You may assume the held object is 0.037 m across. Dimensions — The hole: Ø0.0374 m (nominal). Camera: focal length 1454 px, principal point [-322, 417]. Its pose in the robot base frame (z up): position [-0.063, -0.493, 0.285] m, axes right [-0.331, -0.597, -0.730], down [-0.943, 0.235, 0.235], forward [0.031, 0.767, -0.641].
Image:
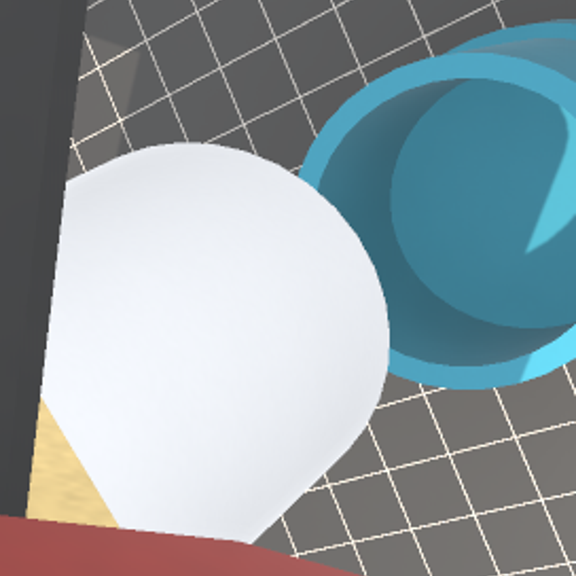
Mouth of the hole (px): [456, 225]
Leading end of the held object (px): [193, 327]
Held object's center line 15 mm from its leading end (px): [123, 375]
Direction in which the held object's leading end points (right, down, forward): [0.67, -0.34, 0.66]
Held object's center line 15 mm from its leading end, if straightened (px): [112, 358]
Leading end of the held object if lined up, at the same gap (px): [193, 327]
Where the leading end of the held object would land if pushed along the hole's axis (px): [455, 225]
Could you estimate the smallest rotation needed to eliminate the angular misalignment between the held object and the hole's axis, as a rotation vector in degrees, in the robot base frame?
[-2, 7, 0]
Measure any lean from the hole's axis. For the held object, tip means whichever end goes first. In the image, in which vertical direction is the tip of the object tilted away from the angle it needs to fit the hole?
Up
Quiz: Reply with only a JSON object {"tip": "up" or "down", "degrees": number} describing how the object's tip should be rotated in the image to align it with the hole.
{"tip": "down", "degrees": 7}
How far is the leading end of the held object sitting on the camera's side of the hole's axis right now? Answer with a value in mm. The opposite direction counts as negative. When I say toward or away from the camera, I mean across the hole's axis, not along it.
0.0
